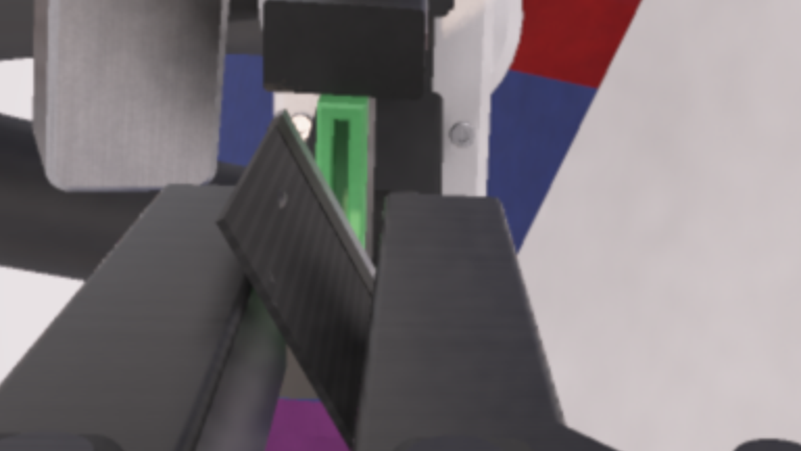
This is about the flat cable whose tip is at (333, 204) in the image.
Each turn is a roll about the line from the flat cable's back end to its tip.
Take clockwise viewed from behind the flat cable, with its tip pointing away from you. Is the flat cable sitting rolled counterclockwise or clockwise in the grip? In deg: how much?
29.0° counterclockwise

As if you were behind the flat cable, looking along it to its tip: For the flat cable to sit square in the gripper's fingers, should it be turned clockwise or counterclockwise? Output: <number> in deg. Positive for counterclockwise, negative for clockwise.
-29.0

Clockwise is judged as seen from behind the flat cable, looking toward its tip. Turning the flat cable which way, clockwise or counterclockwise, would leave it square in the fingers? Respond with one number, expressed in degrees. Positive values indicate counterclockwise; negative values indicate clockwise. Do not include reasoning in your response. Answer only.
-29.0

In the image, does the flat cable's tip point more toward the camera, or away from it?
away

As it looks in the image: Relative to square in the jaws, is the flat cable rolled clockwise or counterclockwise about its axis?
counterclockwise
